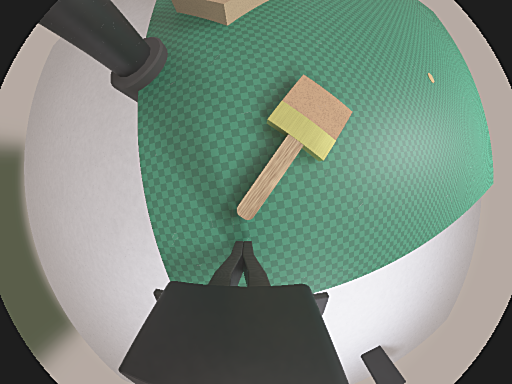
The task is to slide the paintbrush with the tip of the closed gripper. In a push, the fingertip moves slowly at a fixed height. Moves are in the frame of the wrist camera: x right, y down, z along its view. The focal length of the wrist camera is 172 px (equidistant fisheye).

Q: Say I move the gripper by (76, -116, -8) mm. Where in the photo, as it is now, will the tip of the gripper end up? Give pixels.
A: (317, 138)

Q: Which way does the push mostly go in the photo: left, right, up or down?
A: up

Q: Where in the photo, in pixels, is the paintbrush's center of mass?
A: (300, 133)

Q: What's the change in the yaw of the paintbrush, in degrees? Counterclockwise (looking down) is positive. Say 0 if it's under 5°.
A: 13
